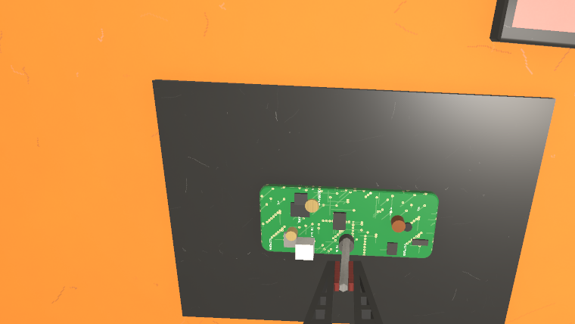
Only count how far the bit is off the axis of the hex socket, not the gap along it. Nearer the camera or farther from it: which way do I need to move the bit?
Farther from it.

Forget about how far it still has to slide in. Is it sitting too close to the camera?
Yes
